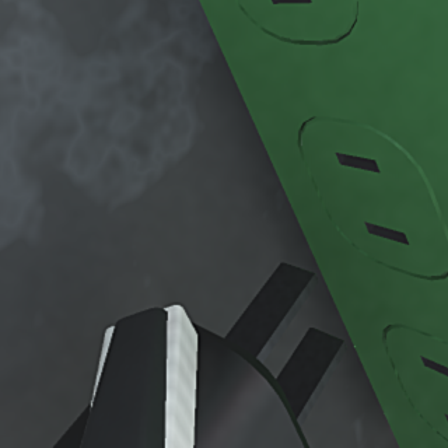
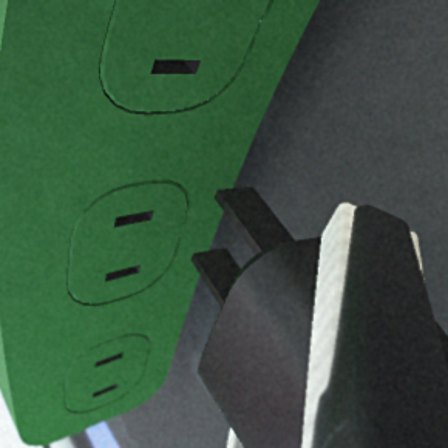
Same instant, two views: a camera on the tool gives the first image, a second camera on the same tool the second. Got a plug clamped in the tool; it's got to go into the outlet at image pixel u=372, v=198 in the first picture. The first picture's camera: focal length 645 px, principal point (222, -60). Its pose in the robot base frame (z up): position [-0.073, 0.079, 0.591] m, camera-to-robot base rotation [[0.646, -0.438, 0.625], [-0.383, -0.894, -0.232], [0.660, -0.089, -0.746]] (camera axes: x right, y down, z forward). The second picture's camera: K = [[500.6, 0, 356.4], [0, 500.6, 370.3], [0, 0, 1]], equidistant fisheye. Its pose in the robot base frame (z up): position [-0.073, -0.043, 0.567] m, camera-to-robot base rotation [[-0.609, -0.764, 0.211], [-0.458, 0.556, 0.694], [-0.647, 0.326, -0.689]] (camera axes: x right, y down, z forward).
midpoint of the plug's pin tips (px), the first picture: (315, 303)
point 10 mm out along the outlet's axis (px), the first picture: (334, 249)
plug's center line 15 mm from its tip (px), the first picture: (255, 392)
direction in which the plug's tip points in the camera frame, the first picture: [0.62, -0.42, 0.66]
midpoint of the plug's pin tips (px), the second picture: (219, 222)
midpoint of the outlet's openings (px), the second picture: (127, 247)
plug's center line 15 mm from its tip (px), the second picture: (269, 293)
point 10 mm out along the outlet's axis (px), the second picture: (152, 287)
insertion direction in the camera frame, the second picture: [-0.61, -0.76, 0.21]
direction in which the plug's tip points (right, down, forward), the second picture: [-0.58, -0.78, 0.23]
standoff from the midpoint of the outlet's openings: 11 mm
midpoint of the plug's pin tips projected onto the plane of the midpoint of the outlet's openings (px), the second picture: (187, 181)
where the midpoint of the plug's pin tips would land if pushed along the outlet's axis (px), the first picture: (352, 250)
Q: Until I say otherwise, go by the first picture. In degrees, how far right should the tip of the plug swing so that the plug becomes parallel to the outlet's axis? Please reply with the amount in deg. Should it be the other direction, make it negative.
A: 1
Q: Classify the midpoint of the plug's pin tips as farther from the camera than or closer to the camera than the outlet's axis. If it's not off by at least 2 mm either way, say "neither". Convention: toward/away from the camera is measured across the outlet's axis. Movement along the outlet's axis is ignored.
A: farther
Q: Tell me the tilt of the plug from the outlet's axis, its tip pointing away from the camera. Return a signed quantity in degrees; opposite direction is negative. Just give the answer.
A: 2
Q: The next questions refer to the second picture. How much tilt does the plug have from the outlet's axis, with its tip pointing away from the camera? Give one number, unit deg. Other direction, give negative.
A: 1
